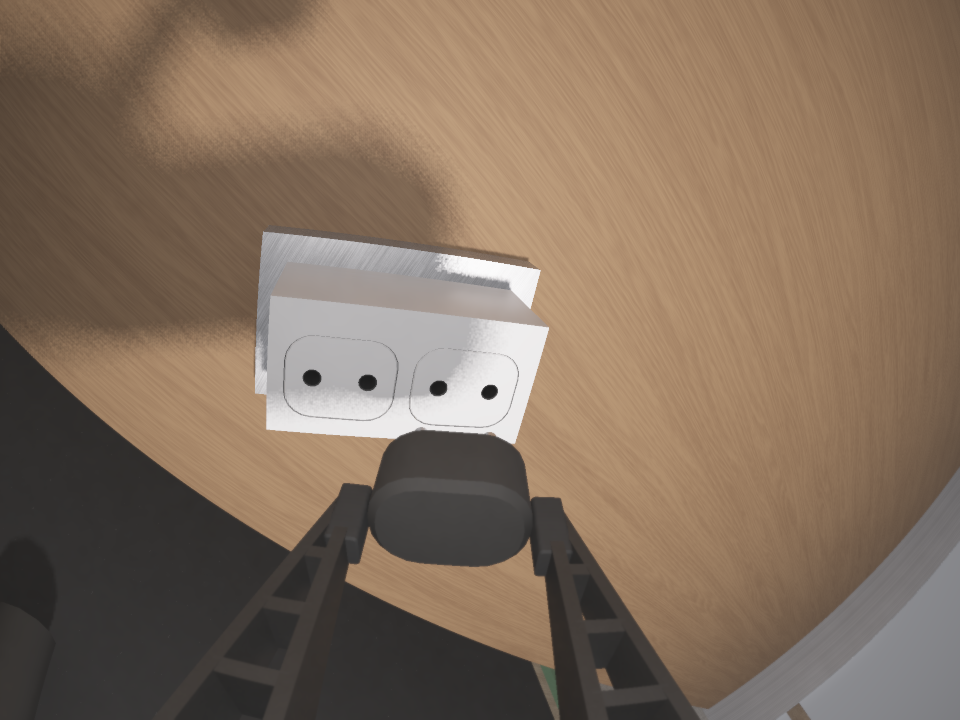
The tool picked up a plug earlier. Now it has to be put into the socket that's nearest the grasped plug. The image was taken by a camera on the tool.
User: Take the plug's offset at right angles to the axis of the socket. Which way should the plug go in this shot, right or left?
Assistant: It should go right.
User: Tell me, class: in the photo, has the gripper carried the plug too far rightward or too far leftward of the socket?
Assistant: It has carried it too far leftward.
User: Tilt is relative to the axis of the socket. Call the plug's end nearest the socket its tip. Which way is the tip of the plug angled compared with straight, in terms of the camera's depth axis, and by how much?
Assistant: Away from the camera, 8°
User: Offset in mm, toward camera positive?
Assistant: 9.8 mm
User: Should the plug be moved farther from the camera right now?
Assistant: Yes
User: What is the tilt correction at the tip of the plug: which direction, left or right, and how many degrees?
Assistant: Left, 12°
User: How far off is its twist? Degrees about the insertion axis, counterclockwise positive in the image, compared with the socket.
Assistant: +8
